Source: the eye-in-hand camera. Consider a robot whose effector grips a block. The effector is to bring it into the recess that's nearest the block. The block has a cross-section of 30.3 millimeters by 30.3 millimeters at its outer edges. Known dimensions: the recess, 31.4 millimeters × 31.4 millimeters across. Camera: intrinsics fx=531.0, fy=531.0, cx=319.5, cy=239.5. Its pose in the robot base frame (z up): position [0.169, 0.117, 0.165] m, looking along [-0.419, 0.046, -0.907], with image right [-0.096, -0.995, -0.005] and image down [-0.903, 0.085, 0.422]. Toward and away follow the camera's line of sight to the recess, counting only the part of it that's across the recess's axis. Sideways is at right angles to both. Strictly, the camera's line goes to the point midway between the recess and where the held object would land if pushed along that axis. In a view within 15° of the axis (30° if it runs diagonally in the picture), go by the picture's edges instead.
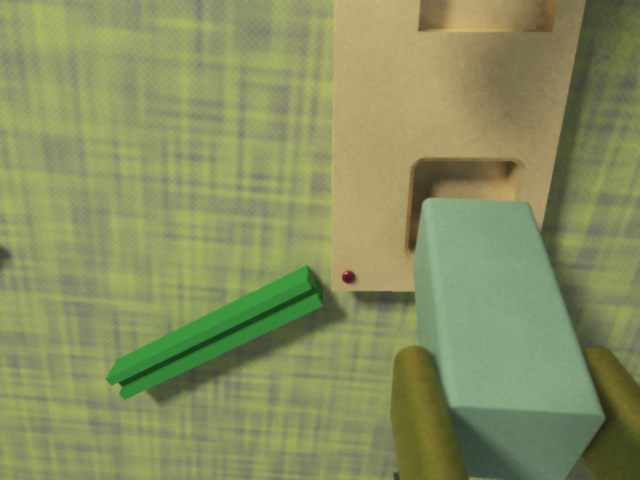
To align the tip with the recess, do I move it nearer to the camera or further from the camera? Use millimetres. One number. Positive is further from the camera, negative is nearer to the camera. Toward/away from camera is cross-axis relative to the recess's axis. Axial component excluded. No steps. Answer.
-6
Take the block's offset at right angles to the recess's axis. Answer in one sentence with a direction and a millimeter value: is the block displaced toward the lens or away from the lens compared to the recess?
It is displaced 6 mm away from the lens.
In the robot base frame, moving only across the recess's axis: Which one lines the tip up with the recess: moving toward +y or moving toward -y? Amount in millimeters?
0 mm
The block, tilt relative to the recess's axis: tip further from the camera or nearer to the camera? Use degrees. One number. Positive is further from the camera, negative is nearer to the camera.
-12
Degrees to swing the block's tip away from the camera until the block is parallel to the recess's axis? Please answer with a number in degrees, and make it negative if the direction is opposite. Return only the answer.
12
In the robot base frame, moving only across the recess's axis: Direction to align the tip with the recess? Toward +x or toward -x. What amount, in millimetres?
+x, 6 mm
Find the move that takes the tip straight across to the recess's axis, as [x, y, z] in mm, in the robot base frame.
[6.3, 0.1, 0.0]
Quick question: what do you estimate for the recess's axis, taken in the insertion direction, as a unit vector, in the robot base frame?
[0.00, 0.00, -1.00]
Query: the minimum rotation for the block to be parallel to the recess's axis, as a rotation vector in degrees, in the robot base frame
[6, 17, 0]
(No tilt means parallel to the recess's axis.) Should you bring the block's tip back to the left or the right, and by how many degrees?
The left, 13°
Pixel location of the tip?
(468, 239)
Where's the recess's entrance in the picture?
(462, 211)
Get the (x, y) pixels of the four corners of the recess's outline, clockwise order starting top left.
(415, 162), (522, 162), (506, 257), (408, 257)
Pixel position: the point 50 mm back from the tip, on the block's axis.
(496, 383)
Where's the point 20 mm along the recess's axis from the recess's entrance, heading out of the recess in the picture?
(480, 239)
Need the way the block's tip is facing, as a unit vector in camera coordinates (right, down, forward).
[0.07, -0.67, 0.74]
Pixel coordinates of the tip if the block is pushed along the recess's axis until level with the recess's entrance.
(462, 230)
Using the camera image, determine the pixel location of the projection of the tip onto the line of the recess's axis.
(468, 219)
